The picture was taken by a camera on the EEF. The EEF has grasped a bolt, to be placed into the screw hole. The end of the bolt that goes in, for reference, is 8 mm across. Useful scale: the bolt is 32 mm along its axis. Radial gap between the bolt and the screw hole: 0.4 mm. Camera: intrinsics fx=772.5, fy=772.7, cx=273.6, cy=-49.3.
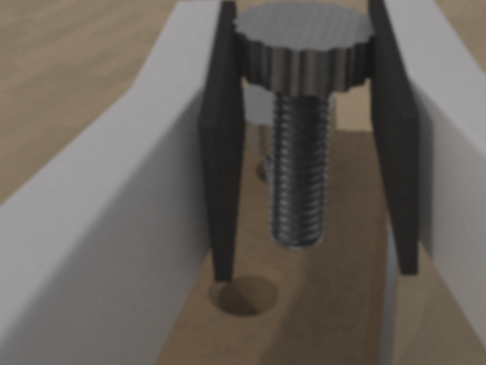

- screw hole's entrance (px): (247, 288)
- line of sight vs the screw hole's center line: 50.9 degrees
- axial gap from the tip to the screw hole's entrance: 8.2 mm
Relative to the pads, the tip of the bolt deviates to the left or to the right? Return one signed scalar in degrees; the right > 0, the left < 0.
-5.0
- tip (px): (296, 235)
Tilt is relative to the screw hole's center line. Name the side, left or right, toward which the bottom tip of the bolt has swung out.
left
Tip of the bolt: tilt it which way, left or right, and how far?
5.1° to the right
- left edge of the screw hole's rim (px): (217, 290)
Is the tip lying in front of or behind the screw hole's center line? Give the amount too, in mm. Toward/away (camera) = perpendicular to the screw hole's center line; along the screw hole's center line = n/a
behind, 0.1 mm
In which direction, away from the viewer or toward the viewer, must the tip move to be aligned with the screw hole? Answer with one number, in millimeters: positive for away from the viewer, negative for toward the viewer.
-0.1
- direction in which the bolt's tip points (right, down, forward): [-0.03, 0.97, 0.26]
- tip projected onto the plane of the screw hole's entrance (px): (298, 283)
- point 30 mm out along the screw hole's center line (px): (232, 100)
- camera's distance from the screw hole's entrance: 12.2 cm
